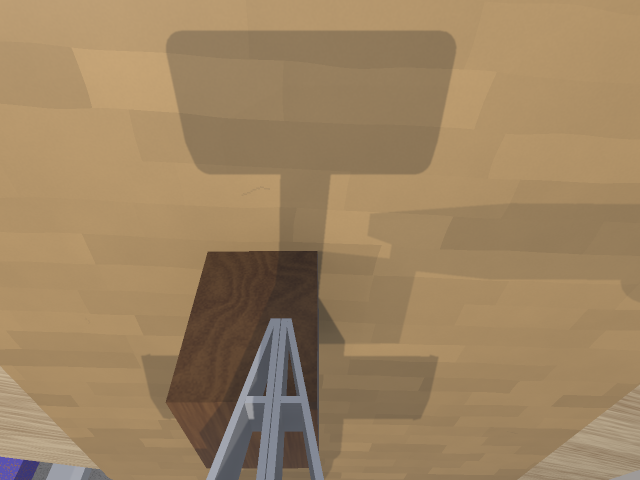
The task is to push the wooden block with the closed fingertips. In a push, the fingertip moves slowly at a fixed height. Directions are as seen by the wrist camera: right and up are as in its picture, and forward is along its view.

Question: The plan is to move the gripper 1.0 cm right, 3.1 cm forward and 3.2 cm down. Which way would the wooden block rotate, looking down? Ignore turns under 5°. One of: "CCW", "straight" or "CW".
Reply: CW

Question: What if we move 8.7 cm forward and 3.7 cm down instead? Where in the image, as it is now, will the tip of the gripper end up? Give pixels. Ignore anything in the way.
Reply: (298, 364)

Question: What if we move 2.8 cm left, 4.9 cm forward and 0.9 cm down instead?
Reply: (224, 325)

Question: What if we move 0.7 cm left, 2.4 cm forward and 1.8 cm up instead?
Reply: (269, 260)
